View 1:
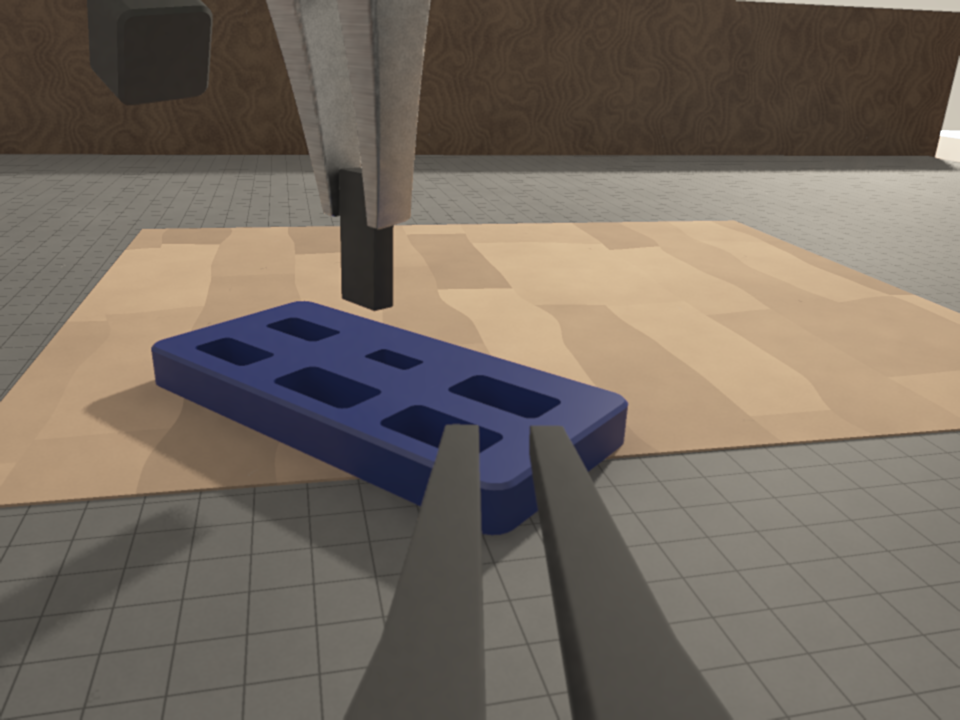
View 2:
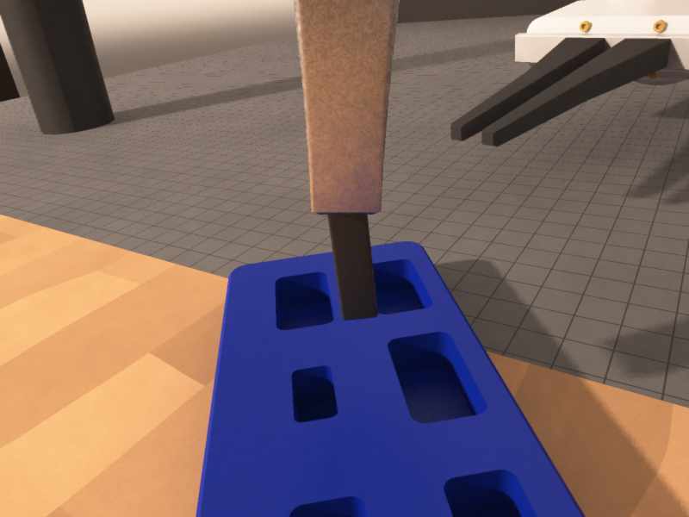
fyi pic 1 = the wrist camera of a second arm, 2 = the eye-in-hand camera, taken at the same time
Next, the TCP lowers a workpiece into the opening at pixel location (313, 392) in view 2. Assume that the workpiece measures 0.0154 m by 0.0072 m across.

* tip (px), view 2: [359, 299]
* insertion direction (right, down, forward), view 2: [0.10, 0.88, 0.46]
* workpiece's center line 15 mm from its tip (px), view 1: [366, 251]

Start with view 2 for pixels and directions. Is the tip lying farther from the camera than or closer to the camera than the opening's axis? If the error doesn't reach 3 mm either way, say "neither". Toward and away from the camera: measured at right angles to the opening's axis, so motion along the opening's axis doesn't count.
neither
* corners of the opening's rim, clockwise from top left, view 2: [291, 370], [330, 364], [339, 416], [294, 423]
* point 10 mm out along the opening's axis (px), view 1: [393, 328]

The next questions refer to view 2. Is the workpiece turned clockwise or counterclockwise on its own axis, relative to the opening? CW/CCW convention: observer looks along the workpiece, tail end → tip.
clockwise

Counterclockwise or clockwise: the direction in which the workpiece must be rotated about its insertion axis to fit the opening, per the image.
counterclockwise
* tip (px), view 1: [367, 303]
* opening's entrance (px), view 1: [393, 359]
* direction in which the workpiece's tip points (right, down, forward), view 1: [-0.04, 0.93, 0.36]
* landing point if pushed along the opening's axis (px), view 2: [367, 378]
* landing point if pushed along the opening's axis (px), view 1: [368, 372]
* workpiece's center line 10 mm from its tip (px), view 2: [354, 258]
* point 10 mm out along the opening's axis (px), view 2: [307, 357]

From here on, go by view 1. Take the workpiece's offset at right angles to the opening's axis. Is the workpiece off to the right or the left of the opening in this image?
The left

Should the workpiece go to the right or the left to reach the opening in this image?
The right
